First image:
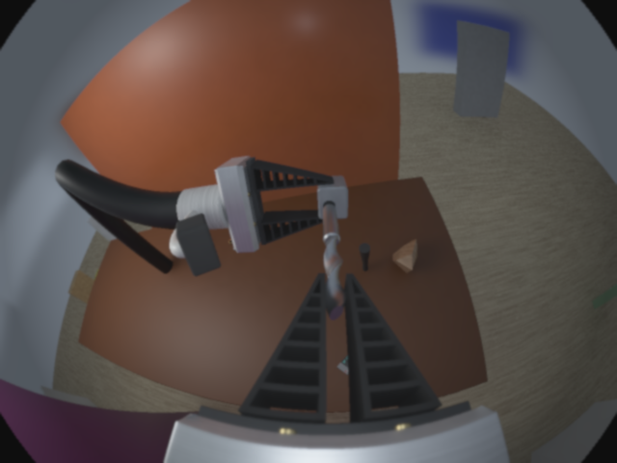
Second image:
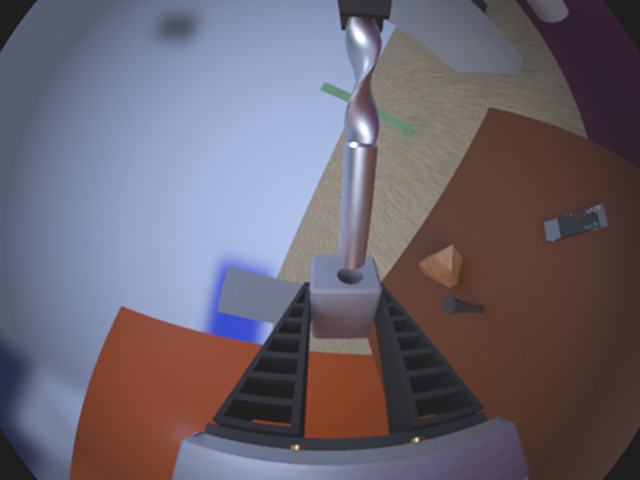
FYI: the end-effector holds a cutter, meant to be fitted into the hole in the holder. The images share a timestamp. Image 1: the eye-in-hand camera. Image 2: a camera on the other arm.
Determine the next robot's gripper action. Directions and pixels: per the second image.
It's lined up and straight, so guide it straight in.
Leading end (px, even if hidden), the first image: [329, 209]
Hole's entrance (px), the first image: [329, 206]
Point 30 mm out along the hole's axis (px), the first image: [330, 220]
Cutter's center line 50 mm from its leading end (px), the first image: [331, 236]
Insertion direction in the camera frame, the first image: [0.05, -0.50, 0.86]
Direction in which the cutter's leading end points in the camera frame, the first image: [0.05, -0.50, 0.86]
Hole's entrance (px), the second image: [350, 275]
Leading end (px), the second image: [351, 262]
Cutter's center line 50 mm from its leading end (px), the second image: [360, 157]
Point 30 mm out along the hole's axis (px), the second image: [355, 222]
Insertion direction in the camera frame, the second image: [0.00, 0.84, 0.55]
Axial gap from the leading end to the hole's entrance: 8.0 mm
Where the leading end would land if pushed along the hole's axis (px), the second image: [350, 275]
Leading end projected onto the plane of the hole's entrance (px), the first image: [329, 206]
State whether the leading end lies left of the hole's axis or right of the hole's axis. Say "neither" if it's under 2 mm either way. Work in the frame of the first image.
neither
